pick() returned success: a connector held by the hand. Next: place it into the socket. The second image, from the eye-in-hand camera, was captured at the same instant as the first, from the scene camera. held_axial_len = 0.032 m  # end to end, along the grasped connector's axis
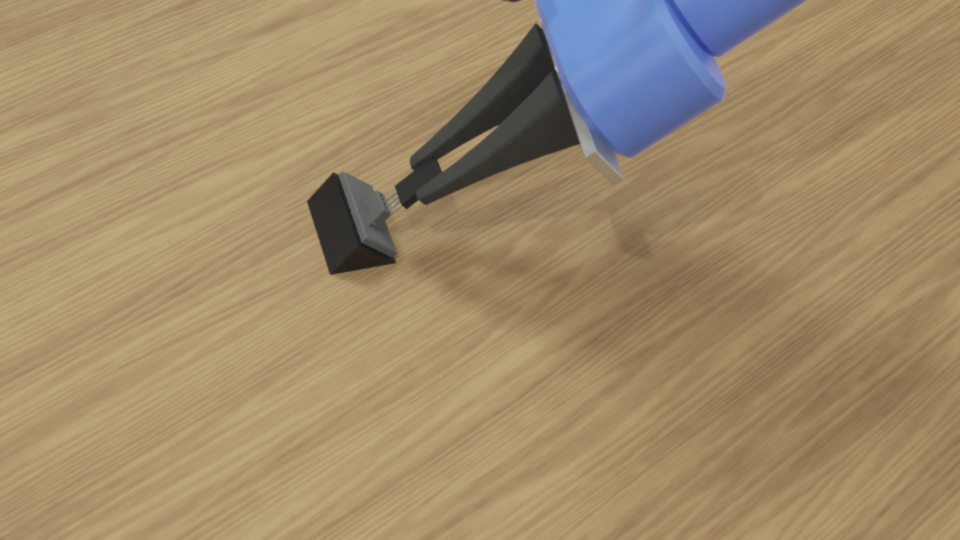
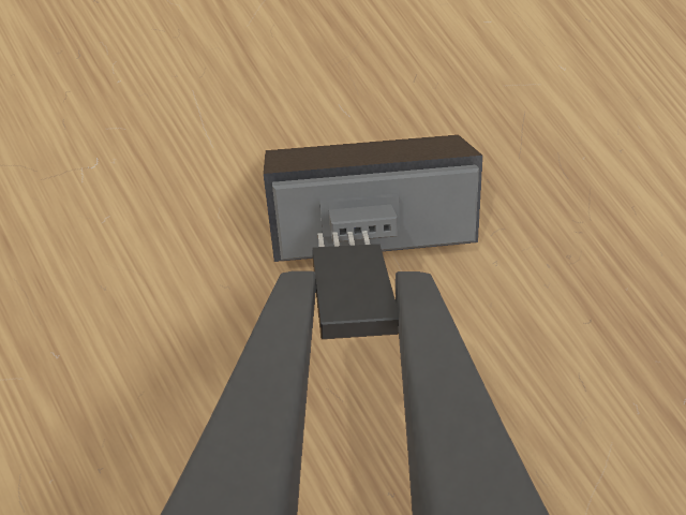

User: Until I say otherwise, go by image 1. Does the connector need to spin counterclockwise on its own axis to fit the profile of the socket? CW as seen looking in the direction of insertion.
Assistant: yes

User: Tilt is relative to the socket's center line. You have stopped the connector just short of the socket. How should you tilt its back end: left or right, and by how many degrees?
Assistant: Left, 8°

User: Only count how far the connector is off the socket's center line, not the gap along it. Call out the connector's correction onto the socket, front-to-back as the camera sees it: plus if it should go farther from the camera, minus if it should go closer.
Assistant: +4.5 mm

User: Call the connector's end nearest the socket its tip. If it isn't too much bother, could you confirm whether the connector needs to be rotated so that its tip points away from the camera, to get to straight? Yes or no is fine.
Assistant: Yes

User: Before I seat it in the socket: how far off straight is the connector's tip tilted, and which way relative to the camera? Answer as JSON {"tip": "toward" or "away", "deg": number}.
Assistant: {"tip": "toward", "deg": 7}
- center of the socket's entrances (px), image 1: (384, 201)
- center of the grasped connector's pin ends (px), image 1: (388, 207)
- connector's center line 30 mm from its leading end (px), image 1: (435, 170)
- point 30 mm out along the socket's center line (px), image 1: (423, 160)
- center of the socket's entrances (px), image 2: (365, 230)
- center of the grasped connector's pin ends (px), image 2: (342, 233)
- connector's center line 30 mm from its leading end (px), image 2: (359, 321)
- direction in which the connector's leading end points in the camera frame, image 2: [-0.11, -0.60, 0.80]
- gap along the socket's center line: 1.4 mm
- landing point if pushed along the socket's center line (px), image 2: (341, 231)
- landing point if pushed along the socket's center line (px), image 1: (386, 209)
